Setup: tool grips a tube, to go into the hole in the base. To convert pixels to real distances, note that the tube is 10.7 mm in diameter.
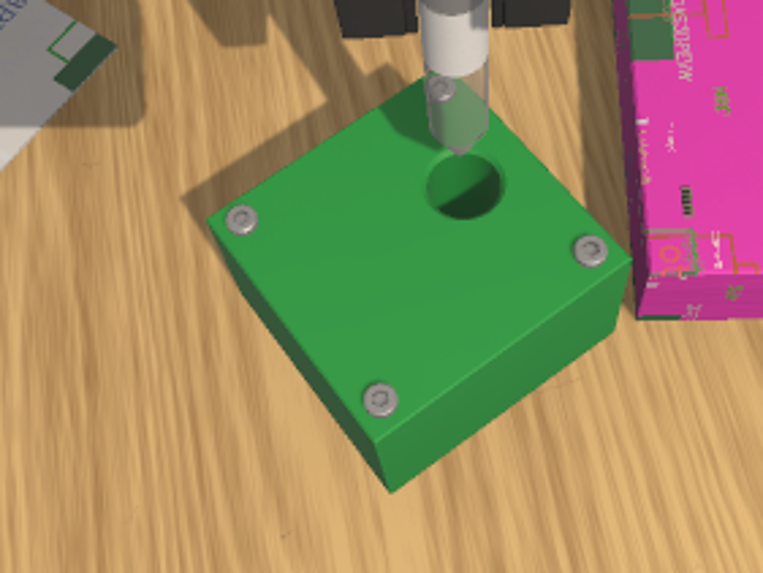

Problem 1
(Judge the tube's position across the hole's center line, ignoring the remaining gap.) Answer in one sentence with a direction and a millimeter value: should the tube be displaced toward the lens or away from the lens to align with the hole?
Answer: It should be displaced 1 mm toward the lens.
